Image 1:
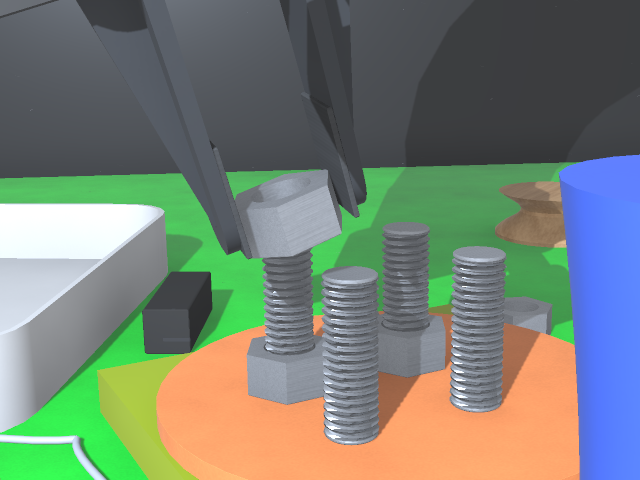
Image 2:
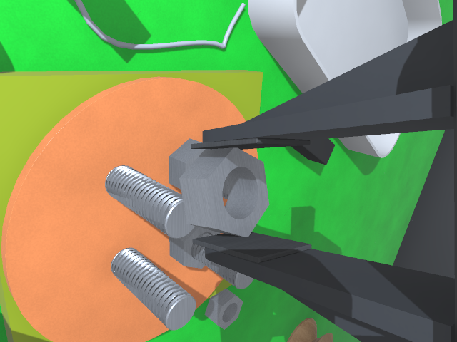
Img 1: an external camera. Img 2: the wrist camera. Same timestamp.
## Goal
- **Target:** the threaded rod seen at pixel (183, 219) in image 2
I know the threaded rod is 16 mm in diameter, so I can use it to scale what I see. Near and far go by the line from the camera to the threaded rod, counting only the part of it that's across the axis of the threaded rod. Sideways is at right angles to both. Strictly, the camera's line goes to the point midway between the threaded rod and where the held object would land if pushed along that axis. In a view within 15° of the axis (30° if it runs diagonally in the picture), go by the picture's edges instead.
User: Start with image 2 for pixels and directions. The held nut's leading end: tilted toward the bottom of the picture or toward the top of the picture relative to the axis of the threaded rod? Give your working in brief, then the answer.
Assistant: Leading end at (212, 191)
10 mm back along its center line: (233, 192)
If it were straight, that would be at (232, 201)
The difference has a component of 7.6 px toward the top of the picture
At about 3.11 px/mm, that's 7.6 / 3.11 = 2.4 mm
Its rear end leans asin(2.4 / 10) = 14° that way, so its leading end points toward the bottom of the picture
Final answer: down

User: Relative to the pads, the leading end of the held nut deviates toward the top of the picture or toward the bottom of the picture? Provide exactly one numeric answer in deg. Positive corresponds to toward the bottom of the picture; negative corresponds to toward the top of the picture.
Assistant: 0

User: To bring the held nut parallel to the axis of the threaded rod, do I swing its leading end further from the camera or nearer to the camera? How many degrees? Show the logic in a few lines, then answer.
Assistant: Leading end at (212, 191)
10 mm back along its center line: (233, 192)
If it were straight, that would be at (232, 201)
The difference has a component of 2.7 px nearer to the camera
At about 1.98 px/mm, that's 2.7 / 1.98 = 1.4 mm
Its rear end leans asin(1.4 / 10) = 8° that way, so its leading end points further from the camera
Final answer: 8° nearer

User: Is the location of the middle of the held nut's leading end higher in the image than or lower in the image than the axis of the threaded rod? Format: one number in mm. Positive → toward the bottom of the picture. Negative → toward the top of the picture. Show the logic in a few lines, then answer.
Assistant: Leading end at (212, 191), threaded rod at (183, 219)
Gap along the axis ≈ 11.1 mm
Pushed straight on, it lands at (191, 181)
Its miss has a component of 37.6 px toward the top of the picture
Scale that way ≈ 2.76 px/mm
Offset = 37.6 / 2.76 = 13.6 mm
Final answer: -13.6
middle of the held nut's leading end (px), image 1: (295, 237)
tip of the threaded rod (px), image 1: (349, 273)
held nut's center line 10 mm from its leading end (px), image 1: (284, 202)
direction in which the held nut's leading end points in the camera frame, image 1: [0.28, 0.91, 0.32]
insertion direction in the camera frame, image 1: [0.02, 0.97, 0.24]
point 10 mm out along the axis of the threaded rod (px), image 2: (200, 230)
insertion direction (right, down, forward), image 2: [-0.69, -0.28, 0.66]
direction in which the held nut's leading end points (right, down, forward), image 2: [-0.71, 0.00, 0.71]
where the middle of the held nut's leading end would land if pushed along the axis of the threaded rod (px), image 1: (296, 277)

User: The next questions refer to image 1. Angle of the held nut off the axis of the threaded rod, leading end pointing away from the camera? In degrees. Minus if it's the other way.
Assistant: 6

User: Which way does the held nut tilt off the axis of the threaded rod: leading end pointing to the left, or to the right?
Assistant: right

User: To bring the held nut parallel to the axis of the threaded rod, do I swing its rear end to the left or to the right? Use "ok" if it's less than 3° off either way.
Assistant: right
